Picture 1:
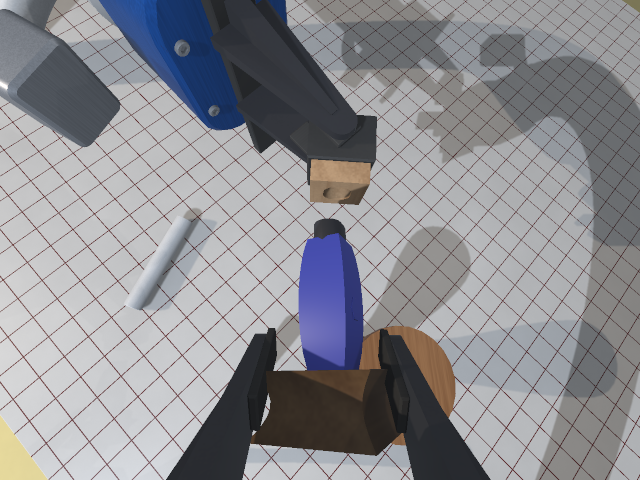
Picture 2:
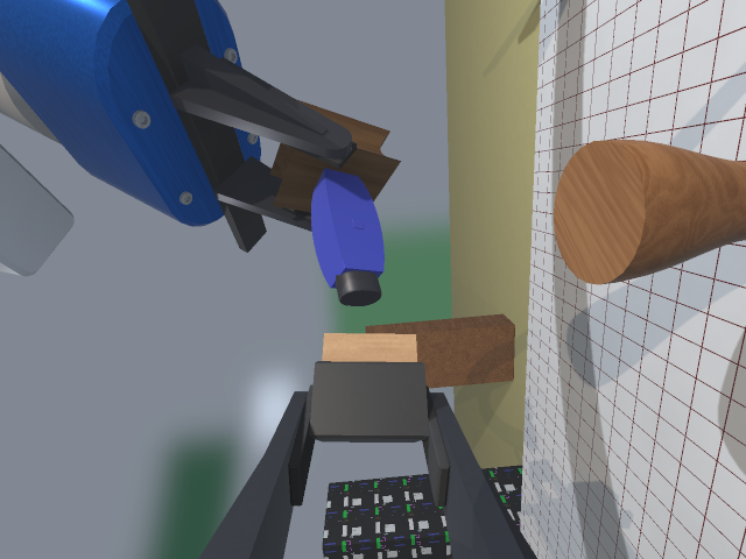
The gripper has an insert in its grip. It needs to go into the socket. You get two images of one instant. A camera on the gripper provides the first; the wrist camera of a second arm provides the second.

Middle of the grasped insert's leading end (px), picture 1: [329, 226]
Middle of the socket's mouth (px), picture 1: [336, 193]
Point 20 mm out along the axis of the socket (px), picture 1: [334, 248]
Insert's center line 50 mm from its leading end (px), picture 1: [334, 386]
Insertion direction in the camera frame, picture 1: [0.05, -0.98, 0.19]
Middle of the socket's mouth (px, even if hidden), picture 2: [369, 344]
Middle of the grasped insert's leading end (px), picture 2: [360, 298]
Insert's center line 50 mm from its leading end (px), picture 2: [333, 175]
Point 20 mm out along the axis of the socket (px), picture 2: [370, 279]
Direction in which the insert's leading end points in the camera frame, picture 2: [0.21, 0.85, -0.49]
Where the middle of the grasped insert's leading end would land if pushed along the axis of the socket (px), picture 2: [359, 342]
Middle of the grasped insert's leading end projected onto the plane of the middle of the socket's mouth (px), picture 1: [331, 190]
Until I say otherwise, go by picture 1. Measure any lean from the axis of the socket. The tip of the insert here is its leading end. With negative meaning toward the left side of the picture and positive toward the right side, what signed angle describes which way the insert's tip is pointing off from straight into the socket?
-4°
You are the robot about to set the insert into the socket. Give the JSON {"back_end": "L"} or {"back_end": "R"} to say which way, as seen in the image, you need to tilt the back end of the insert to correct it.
{"back_end": "L"}
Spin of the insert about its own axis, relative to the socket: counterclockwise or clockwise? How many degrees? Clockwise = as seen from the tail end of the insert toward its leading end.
Counterclockwise, 27 degrees
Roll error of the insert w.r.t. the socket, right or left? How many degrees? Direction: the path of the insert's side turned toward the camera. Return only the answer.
Left, 27 degrees
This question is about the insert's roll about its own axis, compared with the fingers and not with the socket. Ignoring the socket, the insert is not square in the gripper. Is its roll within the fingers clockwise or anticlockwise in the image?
Anticlockwise
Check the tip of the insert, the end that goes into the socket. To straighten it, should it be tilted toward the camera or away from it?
Toward the camera
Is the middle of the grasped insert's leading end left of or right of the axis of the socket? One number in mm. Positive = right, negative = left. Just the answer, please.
-2.0
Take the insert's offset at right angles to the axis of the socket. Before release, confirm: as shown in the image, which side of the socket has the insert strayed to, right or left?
Left
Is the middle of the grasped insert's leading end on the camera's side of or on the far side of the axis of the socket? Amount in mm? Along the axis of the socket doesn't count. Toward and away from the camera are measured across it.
Camera's side, 2.8 mm
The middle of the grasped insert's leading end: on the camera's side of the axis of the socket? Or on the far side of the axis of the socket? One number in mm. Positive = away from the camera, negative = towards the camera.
-2.8
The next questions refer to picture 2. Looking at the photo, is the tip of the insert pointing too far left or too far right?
It's pointing too far right.
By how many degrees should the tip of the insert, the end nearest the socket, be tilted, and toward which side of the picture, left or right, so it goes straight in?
12° to the left
